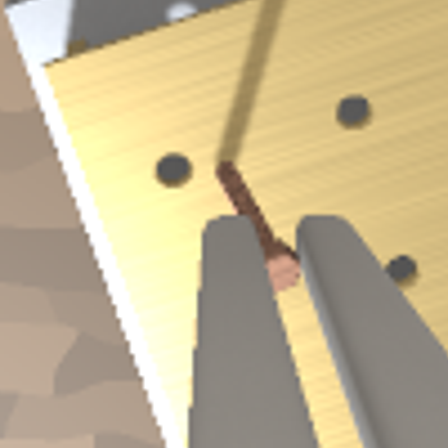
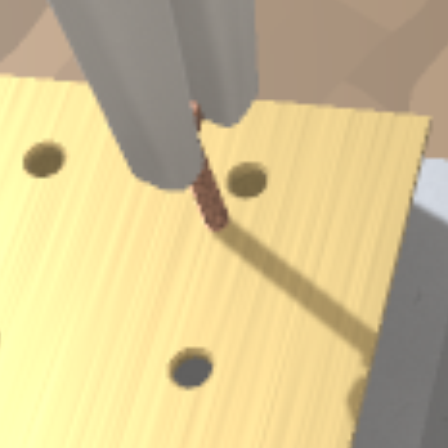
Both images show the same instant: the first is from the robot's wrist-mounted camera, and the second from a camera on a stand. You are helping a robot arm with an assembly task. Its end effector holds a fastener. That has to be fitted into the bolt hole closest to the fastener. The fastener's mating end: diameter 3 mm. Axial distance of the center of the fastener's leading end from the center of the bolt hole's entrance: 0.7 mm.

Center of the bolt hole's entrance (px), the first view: (173, 170)
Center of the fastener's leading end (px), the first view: (225, 170)
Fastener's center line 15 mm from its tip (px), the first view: (258, 231)
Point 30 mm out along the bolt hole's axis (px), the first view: (206, 312)
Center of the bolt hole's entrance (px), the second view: (248, 180)
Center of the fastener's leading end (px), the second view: (217, 221)
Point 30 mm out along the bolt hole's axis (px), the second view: (209, 17)
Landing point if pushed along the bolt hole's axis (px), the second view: (218, 224)
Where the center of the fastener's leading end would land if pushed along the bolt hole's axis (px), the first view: (224, 167)
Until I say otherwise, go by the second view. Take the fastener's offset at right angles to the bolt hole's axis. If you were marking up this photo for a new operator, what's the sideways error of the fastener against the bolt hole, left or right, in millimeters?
Left, 4.5 mm
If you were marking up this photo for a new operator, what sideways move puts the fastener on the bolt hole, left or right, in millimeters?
Right, 4.5 mm
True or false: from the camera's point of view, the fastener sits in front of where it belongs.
True
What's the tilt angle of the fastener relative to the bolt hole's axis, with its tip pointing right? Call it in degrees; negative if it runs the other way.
3.8
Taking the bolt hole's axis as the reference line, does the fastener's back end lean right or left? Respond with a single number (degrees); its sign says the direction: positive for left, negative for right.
3.8
